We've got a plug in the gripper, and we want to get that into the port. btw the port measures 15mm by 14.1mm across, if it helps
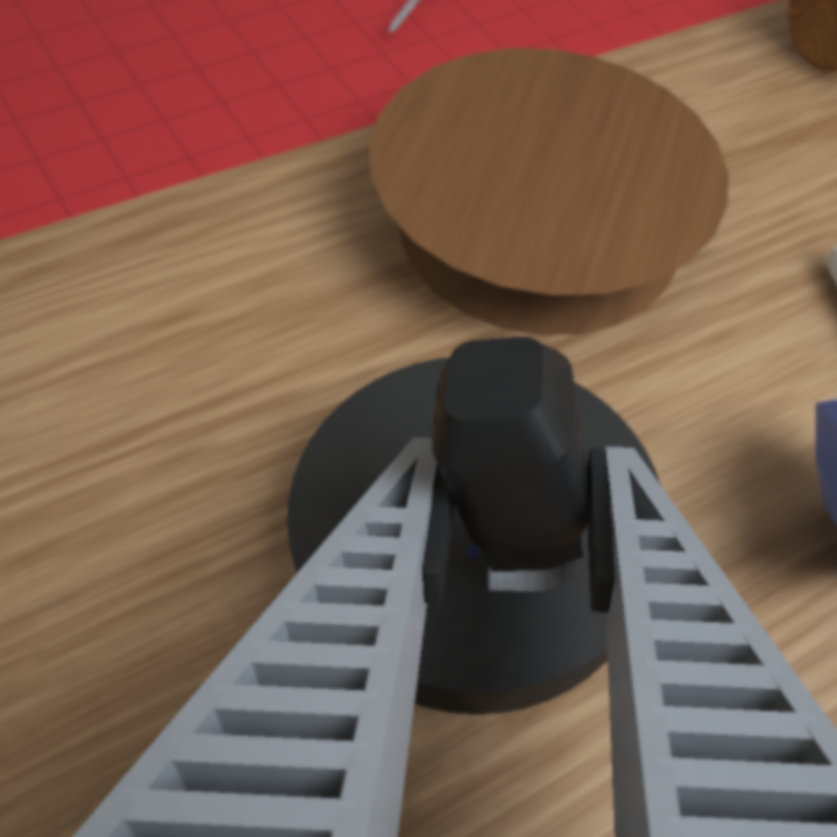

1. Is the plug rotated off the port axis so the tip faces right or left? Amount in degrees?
14° right
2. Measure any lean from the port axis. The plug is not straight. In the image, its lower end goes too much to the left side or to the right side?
right
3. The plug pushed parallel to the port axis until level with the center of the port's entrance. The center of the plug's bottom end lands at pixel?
(532,557)
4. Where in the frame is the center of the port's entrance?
(532,553)
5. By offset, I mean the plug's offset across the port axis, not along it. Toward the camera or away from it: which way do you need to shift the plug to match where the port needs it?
Away
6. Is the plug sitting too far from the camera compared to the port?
No
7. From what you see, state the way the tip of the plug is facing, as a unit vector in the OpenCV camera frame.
[0.16, 0.50, 0.85]
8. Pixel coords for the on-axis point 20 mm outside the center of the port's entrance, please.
(546,497)
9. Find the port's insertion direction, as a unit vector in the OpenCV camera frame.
[-0.08, 0.48, 0.88]
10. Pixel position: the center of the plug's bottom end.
(538,533)
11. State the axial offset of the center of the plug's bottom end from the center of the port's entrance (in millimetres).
9.5
